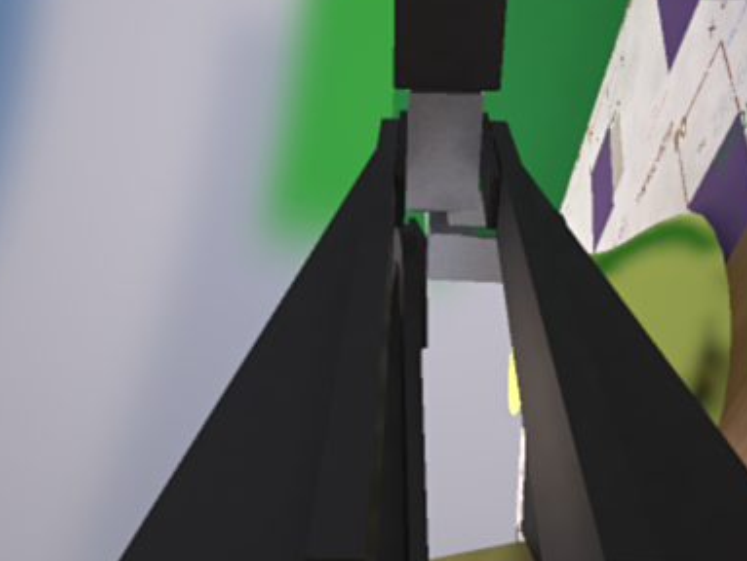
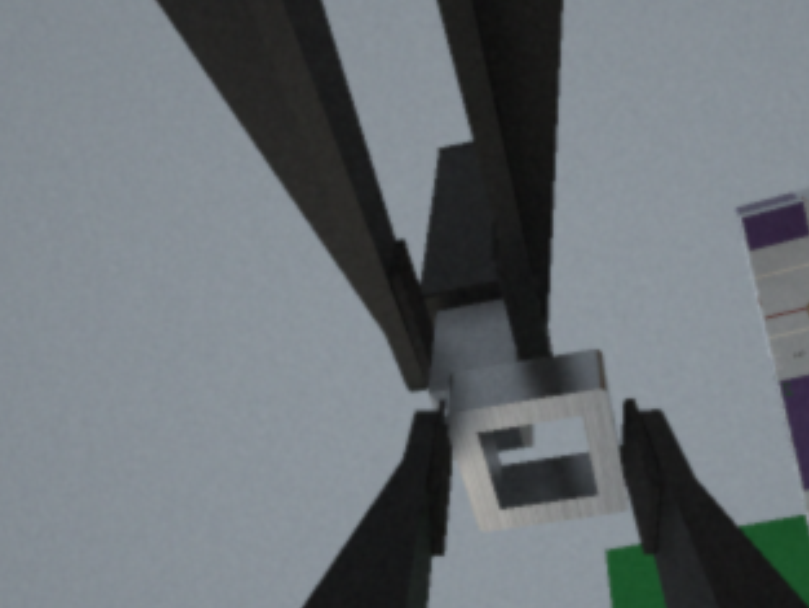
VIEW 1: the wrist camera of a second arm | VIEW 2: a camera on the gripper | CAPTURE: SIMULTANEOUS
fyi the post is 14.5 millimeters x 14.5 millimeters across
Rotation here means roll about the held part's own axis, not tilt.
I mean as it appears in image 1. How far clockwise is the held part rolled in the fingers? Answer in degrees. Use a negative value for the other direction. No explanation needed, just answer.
12
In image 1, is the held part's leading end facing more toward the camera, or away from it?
Toward
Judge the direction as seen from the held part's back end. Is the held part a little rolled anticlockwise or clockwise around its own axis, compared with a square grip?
Anticlockwise
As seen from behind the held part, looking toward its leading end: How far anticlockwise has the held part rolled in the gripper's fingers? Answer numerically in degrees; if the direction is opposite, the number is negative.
12
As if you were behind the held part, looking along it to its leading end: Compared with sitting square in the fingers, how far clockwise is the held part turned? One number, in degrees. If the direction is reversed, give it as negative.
-12
